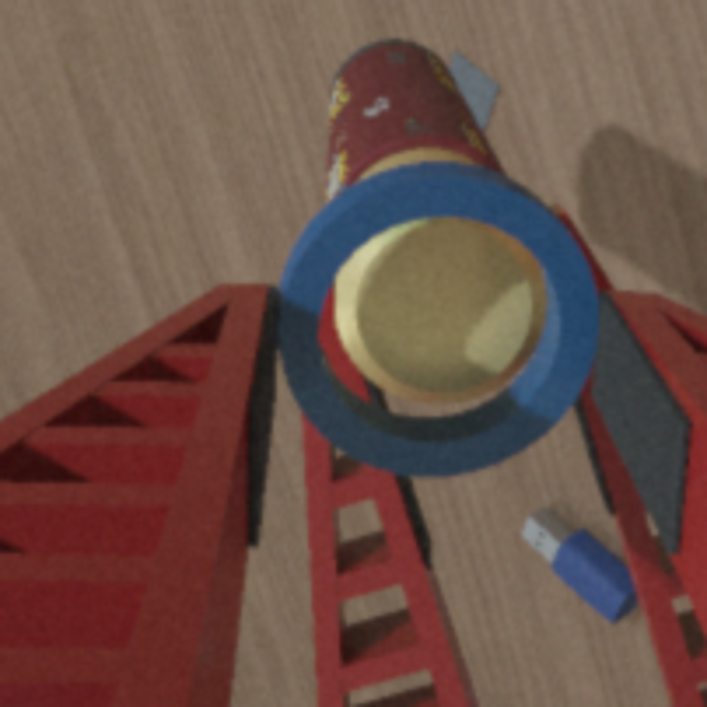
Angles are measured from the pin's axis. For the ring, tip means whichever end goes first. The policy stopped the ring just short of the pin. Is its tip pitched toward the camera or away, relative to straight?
Its tip is pitched toward the camera.
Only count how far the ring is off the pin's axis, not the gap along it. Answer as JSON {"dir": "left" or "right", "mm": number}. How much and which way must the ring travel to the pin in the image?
{"dir": "right", "mm": 1}
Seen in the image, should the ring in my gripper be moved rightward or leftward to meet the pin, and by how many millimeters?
Rightward, 1 mm
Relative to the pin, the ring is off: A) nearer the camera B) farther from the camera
A
